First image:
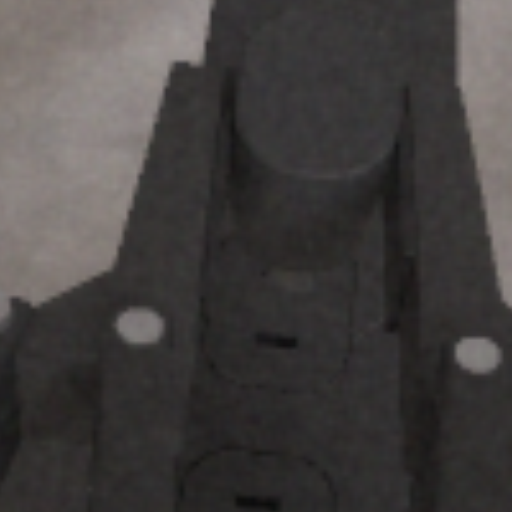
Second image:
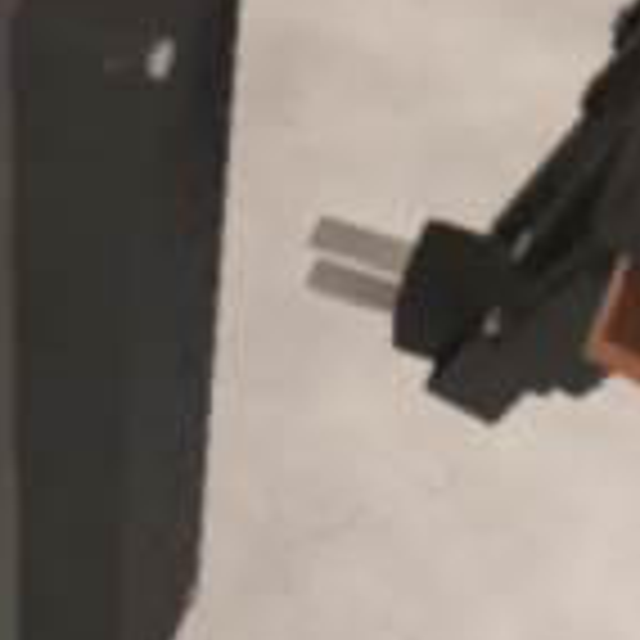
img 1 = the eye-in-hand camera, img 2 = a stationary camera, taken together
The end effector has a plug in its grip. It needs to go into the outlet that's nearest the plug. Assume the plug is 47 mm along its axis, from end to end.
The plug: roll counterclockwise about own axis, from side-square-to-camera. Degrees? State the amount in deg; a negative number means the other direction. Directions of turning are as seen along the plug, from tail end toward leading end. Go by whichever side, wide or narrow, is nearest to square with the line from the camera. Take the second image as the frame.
-34
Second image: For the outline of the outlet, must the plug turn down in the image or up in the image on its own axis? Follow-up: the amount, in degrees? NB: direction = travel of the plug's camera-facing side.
up, 2°
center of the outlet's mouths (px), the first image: (280, 306)
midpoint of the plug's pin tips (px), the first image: (291, 249)
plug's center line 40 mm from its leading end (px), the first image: (314, 115)
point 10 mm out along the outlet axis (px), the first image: (285, 282)
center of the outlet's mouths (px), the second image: (192, 212)
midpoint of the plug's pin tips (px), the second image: (312, 252)
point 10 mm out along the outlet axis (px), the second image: (246, 229)
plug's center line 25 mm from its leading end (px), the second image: (448, 295)
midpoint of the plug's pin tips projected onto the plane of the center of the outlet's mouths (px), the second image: (192, 212)
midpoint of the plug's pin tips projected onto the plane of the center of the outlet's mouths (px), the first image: (281, 305)
